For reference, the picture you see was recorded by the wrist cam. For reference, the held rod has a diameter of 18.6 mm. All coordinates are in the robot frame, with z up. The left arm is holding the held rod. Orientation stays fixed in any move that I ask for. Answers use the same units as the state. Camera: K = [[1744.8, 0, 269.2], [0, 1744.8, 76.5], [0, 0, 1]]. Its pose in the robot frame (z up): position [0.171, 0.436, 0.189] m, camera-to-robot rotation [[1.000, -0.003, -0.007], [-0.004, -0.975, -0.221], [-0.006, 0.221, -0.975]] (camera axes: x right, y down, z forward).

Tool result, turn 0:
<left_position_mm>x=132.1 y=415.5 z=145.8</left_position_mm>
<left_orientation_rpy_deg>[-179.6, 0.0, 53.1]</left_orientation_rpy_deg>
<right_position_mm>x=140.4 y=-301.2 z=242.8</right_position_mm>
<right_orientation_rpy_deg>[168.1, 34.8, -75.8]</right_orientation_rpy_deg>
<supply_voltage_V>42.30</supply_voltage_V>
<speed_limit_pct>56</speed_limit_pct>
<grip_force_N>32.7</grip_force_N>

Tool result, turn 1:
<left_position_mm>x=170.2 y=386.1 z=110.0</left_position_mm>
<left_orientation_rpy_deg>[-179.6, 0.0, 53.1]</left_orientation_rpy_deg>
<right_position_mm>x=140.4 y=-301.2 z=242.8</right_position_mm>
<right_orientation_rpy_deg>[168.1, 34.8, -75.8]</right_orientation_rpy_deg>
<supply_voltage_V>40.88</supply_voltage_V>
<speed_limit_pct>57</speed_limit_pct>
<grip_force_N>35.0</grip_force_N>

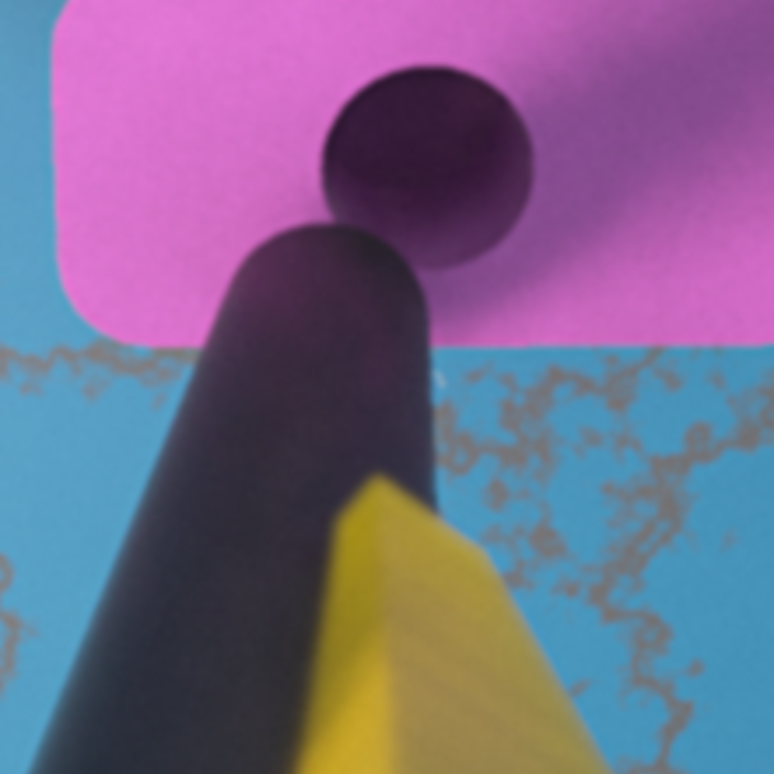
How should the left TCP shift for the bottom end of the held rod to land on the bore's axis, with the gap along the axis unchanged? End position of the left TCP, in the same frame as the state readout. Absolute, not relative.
x=179.5 y=398.5 z=110.0
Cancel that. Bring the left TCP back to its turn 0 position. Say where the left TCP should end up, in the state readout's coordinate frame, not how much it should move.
x=132.1 y=415.5 z=145.8
